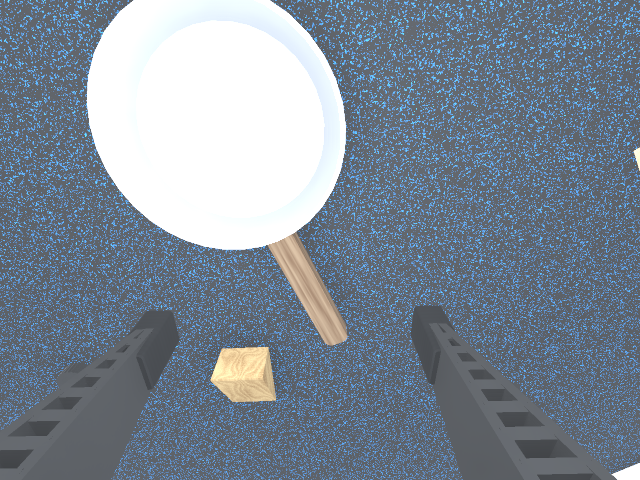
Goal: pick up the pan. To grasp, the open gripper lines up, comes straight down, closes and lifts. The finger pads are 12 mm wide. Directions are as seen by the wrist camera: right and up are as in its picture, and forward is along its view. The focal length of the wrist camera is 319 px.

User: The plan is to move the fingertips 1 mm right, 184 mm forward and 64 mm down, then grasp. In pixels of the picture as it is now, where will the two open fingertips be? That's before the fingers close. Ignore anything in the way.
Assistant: [264, 341] and [357, 339]

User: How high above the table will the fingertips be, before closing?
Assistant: 25 mm

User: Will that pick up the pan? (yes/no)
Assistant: no
